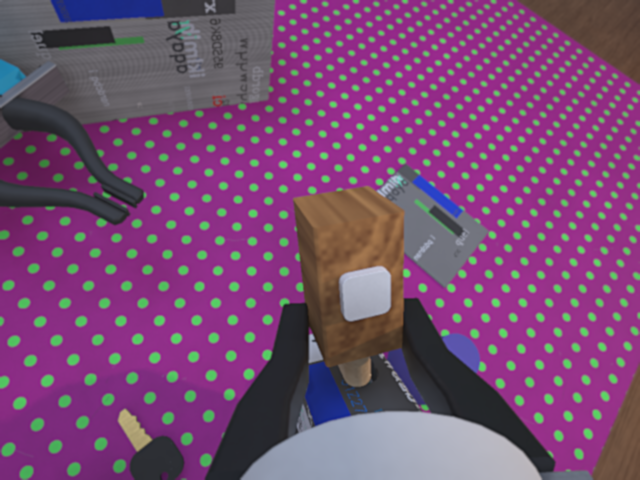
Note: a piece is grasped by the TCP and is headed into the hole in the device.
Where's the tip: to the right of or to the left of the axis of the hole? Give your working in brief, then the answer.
Tip at x=353, y=370, hole at x=360, y=366
Gap along the axis ≈ 6.2 mm
Pushed straight in, it lands at x=353, y=382
Its miss has a component of 6.6 px to the left
Scale that way ≈ 2.41 px/mm
Offset = 6.6 / 2.41 = 2.7 mm
Answer: left
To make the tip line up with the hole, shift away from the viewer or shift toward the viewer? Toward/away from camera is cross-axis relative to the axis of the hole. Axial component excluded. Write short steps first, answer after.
Tip at x=353, y=370, hole at x=360, y=366
Gap along the axis ≈ 6.2 mm
Pushed straight in, it lands at x=353, y=382
Its miss has a component of 15.7 px toward the viewer
Scale that way ≈ 1.73 px/mm
Offset = 15.7 / 1.73 = 9.1 mm
Answer: away
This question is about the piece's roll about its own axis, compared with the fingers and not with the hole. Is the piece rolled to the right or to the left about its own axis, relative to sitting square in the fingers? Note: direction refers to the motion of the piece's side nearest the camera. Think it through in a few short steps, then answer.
Across its tip, its midline runs from x=342, y=373 to x=365, y=367
Square in the fingers, that would run from x=341, y=371 to x=366, y=369
So it's rolled about 14° to the right
Answer: right
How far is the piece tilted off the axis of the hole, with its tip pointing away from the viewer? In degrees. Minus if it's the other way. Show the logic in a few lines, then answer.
If it were straight, the piece would be seen about 47° from end-on
It's seen about 47° from end-on
Its rear end leans 47 - 47 = 0°
Answer: 0
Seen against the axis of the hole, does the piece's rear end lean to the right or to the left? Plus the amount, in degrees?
left, 2 deg
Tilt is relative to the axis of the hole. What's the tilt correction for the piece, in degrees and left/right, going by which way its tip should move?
2° left
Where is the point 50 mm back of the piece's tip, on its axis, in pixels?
x=347, y=259
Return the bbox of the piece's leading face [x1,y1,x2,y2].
[338, 356, 369, 386]
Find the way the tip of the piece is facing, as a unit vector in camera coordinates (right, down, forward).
[0.08, 0.91, 0.41]
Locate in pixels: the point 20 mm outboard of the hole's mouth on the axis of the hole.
x=360, y=328
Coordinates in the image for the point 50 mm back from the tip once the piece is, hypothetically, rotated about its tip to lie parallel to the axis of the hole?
x=353, y=258
